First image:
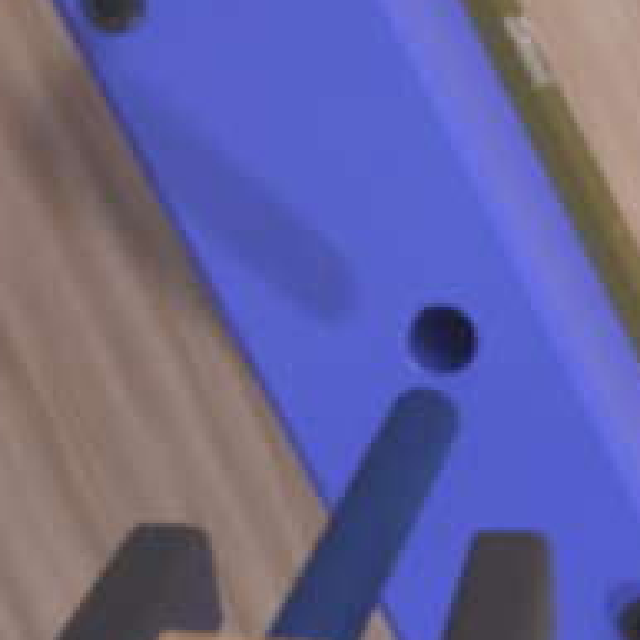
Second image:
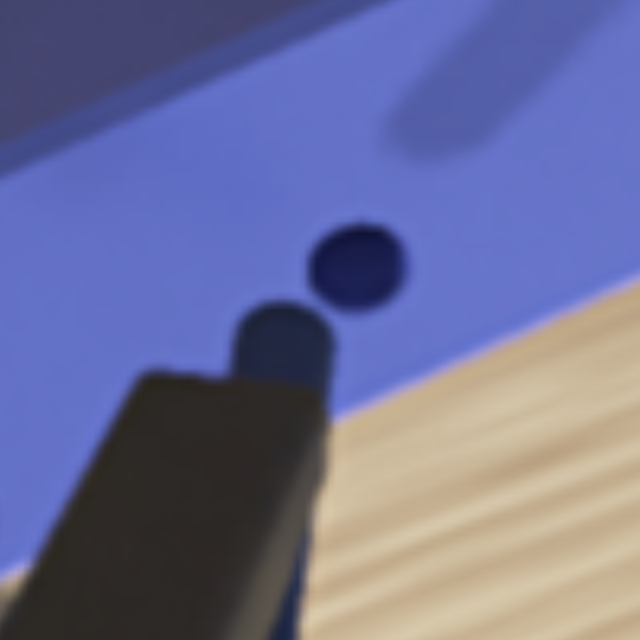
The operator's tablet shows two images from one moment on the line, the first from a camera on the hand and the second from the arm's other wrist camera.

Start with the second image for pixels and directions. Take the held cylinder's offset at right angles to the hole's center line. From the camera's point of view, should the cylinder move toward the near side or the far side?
Toward the far side.
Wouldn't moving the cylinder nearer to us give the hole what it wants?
No
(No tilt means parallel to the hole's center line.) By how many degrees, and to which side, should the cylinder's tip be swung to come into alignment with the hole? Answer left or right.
12 degrees, left
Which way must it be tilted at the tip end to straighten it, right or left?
left
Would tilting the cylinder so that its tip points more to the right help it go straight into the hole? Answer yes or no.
no
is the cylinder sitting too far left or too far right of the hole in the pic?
too far left
